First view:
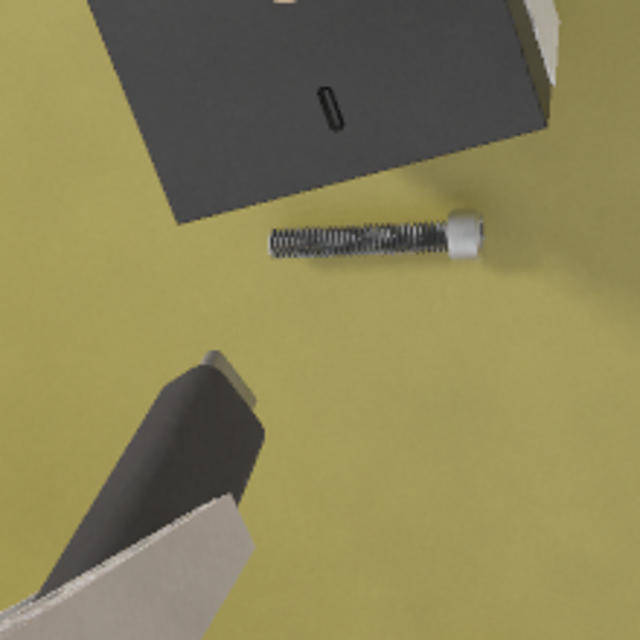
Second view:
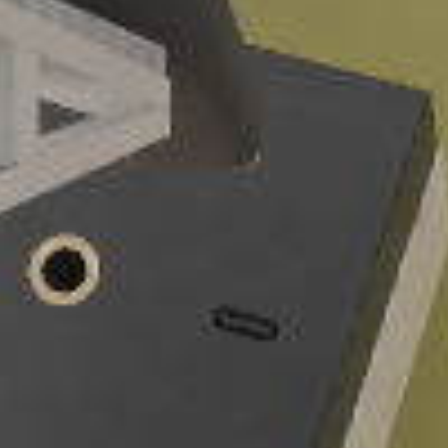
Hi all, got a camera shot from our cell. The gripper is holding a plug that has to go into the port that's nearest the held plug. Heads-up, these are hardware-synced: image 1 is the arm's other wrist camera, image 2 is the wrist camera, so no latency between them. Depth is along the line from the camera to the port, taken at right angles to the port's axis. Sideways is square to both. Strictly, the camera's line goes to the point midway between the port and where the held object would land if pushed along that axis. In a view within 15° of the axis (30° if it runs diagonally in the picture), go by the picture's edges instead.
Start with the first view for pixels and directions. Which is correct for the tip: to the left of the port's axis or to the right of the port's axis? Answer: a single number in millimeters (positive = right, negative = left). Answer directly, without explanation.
7.1

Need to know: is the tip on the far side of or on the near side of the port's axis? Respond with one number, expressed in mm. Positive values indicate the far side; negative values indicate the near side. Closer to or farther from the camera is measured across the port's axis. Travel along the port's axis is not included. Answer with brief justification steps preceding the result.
The first view: tip at [230, 379], port at [331, 109]
The second view: tip at [210, 156], port at [244, 323]
Let g be the gap along the axis, d the offset away from the first view's camera, and s the offset to the right in the first view
s ≈ 7.1 mm
In the first view it looks 31.0 mm out along the axis: 0.39 g + 0.92 d - 0.04 s = 31.0
In the second view it looks 12.7 mm out along the axis: 0.25 g - 0.94 d - 0.22 s = 12.7
Solving: g = 71.3 mm, d = 3.8 mm
Final answer: 3.8

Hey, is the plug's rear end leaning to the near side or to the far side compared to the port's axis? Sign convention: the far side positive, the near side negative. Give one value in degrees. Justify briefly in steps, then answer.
If it were straight, the plug would be seen about 37° from end-on
It's seen about 33° from end-on
Its rear end leans 37 - 33 = 4° to the near side, so its tip points to the far side
Final answer: -4

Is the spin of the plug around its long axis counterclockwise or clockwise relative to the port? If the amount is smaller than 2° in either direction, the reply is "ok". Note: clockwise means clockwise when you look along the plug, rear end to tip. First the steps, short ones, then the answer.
Across its tip, its midline runs from [208, 350] to [252, 407]
Matched to the port, that would run from [218, 346] to [243, 411]
So it's rolled about 17° counterclockwise
Final answer: Counterclockwise

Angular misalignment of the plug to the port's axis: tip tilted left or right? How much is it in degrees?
Left, 1°

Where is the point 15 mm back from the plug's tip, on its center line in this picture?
[190, 459]

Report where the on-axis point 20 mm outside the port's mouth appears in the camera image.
[303, 151]

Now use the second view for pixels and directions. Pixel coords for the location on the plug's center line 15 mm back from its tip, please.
[173, 83]

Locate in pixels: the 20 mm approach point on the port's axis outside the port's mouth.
[218, 288]

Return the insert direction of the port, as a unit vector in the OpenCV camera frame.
[0.14, 0.13, 0.98]

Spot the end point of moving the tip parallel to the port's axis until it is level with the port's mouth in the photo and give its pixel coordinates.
[308, 325]

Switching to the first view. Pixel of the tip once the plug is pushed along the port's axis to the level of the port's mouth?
[356, 147]
